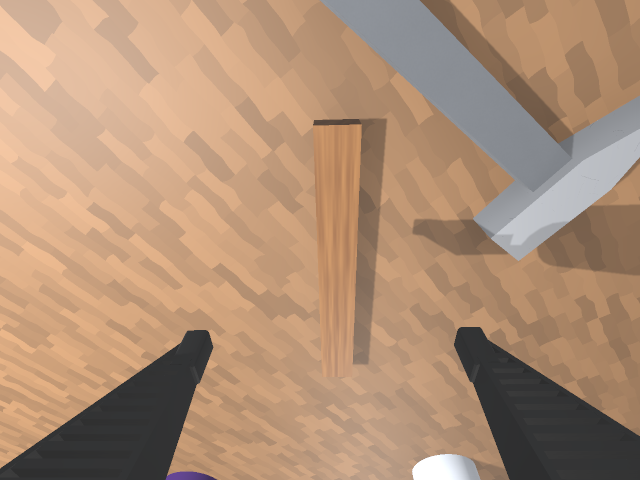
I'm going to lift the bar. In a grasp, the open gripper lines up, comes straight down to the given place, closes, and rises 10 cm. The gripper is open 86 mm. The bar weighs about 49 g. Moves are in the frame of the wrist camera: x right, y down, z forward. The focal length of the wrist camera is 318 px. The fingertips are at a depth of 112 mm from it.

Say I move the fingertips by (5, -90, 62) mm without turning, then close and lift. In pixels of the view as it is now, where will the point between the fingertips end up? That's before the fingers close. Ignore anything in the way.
(336, 138)

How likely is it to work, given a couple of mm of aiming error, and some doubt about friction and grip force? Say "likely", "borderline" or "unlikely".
likely
